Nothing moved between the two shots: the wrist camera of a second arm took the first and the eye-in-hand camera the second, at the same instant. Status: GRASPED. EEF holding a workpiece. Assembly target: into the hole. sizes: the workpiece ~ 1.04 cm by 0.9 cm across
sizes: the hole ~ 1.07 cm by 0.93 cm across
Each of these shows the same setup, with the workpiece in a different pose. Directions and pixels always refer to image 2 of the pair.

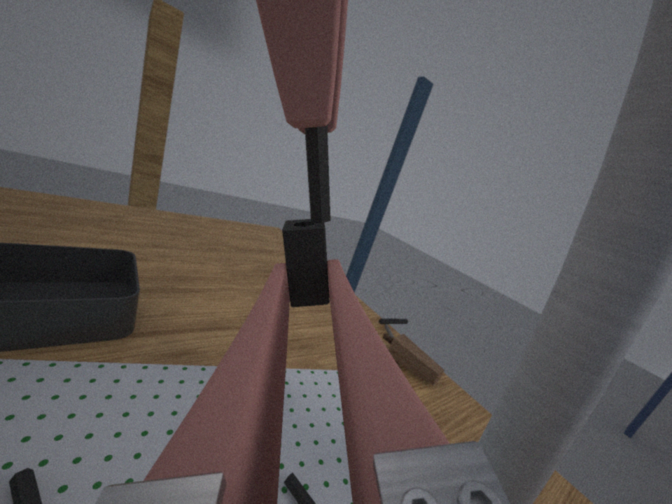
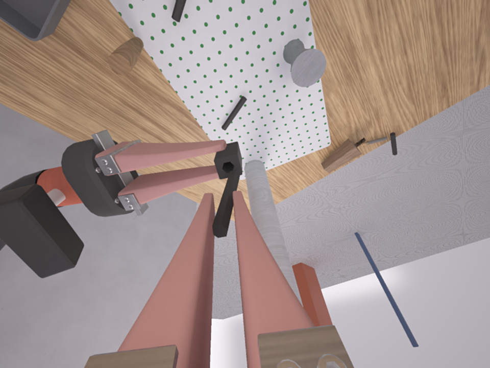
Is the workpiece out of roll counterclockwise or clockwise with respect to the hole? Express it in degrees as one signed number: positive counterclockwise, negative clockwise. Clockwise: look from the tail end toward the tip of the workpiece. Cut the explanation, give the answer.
4.8

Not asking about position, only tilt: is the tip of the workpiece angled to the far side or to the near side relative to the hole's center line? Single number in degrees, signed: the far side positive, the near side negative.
-2.6

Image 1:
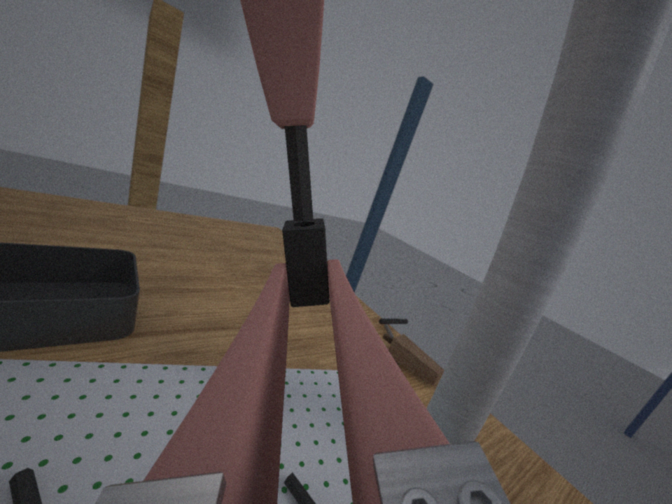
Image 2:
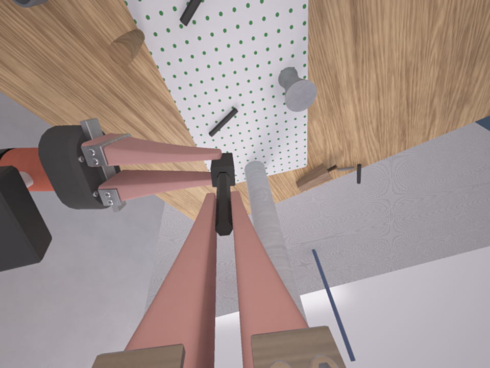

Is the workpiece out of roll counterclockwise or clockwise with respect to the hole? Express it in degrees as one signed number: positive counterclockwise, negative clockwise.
0.0

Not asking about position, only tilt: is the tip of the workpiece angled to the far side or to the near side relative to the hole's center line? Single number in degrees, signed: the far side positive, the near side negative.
0.0

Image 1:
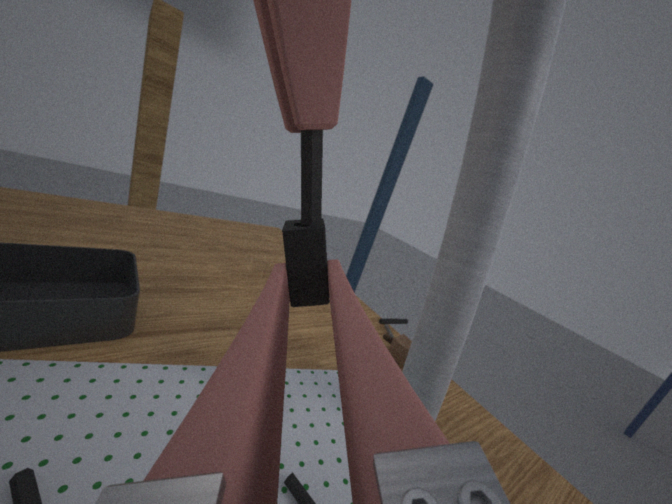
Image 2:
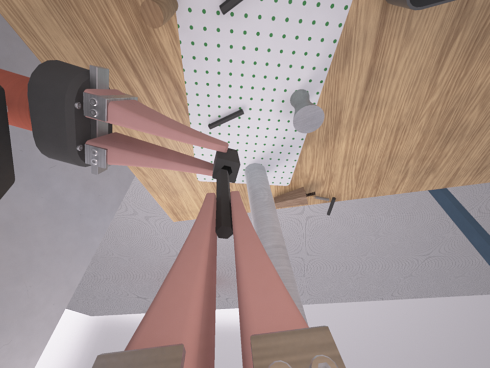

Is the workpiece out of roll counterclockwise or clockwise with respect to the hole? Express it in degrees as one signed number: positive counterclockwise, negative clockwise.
2.7

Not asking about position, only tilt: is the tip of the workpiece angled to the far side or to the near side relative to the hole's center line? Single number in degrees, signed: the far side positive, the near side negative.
-4.9

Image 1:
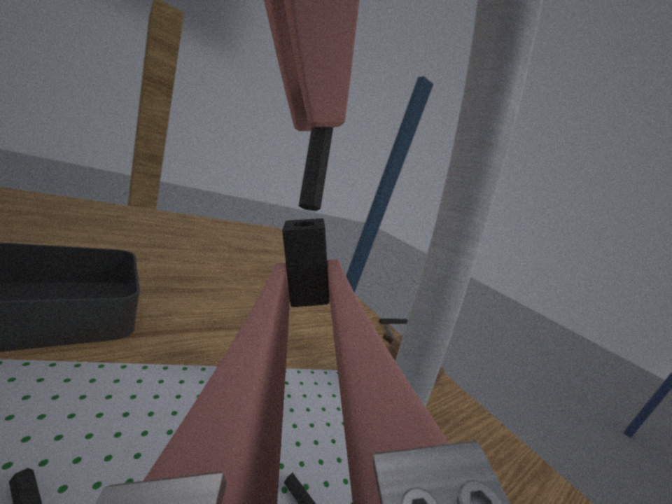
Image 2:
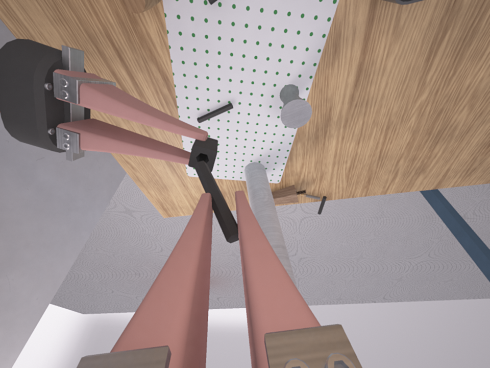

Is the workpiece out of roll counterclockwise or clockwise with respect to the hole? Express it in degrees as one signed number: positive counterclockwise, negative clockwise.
19.8

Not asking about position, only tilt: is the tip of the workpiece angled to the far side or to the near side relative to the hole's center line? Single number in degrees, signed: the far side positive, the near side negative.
-13.9

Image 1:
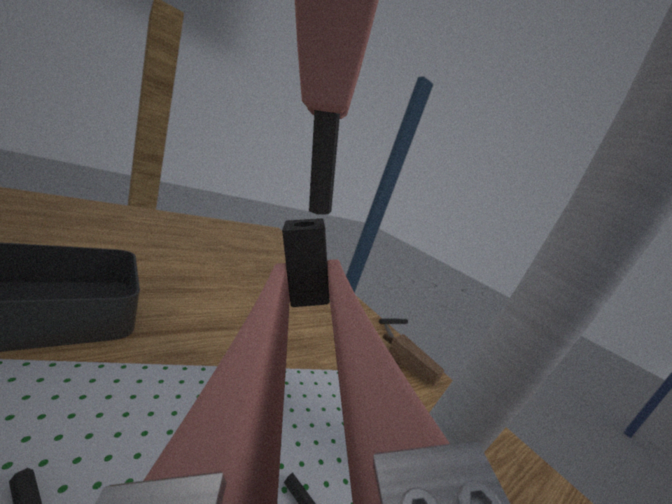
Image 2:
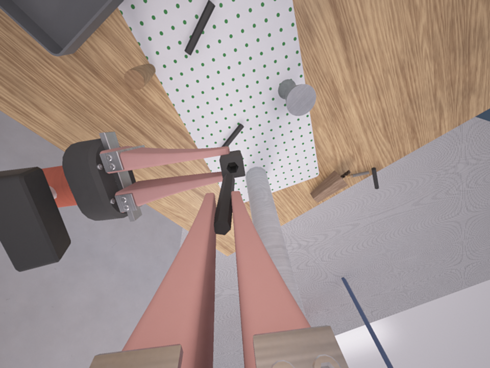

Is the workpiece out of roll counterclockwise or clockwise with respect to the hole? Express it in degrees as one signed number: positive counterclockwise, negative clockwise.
-19.3

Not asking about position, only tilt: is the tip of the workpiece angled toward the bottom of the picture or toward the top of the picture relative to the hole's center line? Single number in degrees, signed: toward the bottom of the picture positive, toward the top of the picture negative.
-8.1

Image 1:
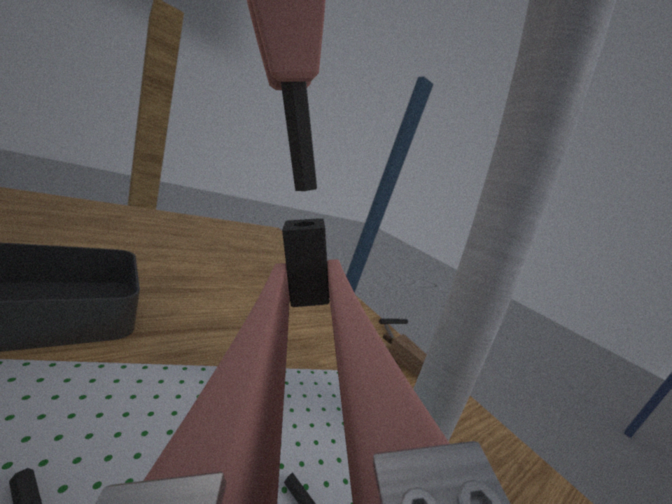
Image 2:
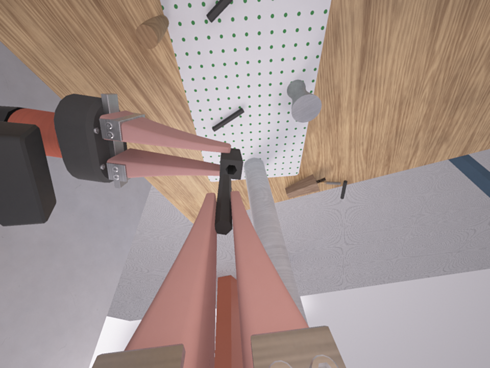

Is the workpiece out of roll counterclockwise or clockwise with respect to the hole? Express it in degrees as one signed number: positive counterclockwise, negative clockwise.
-5.3

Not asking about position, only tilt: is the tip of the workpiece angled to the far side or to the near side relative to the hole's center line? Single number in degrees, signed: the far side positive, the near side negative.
2.6
